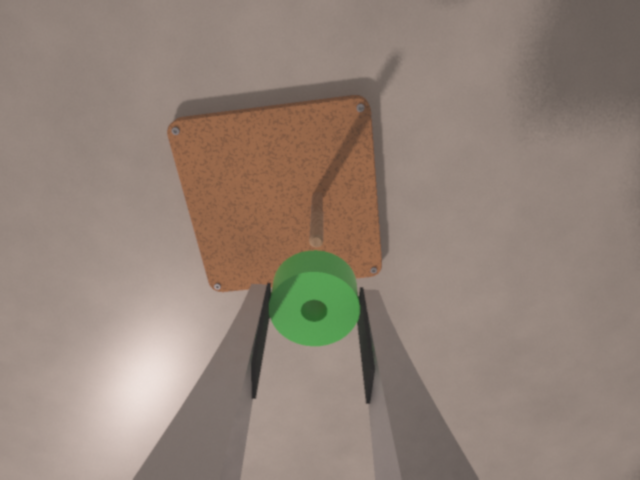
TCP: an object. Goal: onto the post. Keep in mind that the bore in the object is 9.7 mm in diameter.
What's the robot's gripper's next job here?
It's lined up and straight, so slide it straight on.
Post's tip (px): x=316, y=242
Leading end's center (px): x=314, y=286
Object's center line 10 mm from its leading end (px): x=314, y=301
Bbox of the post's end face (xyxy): [311, 237, 321, 246]
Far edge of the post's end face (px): x=316, y=246
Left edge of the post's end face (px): x=311, y=241
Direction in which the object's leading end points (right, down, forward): [0.01, -0.46, 0.89]
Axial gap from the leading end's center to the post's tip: 35.9 mm
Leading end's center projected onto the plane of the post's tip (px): x=316, y=243
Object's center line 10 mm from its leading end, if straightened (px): x=314, y=301
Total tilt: 0.1 degrees
